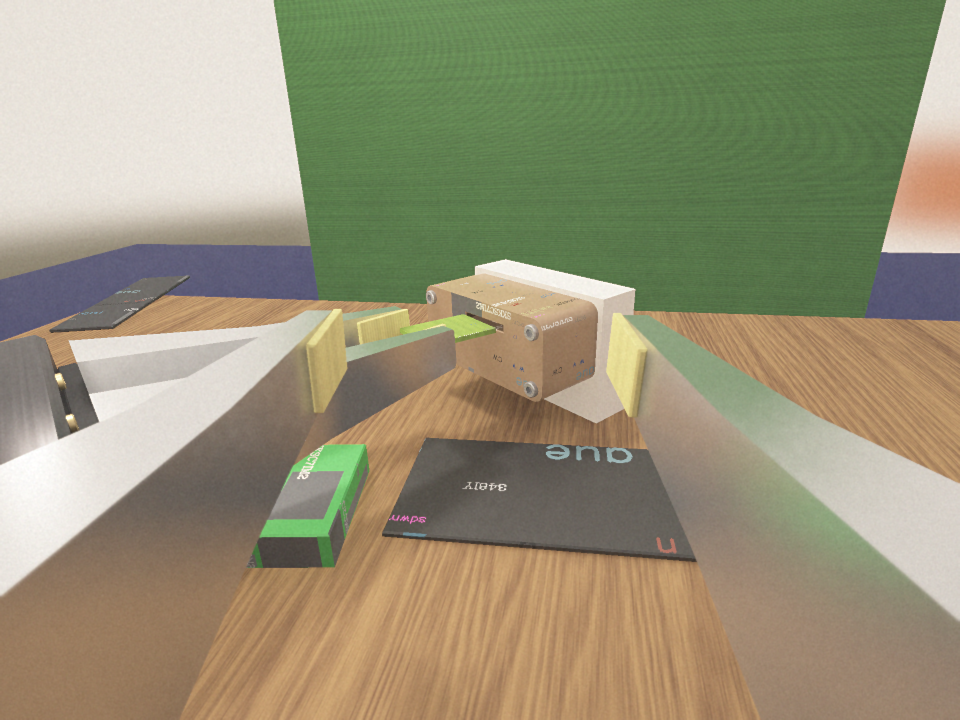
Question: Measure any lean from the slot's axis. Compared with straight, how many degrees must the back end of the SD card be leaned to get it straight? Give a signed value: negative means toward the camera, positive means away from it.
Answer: -3.3°
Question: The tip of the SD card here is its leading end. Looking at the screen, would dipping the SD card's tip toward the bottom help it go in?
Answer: No
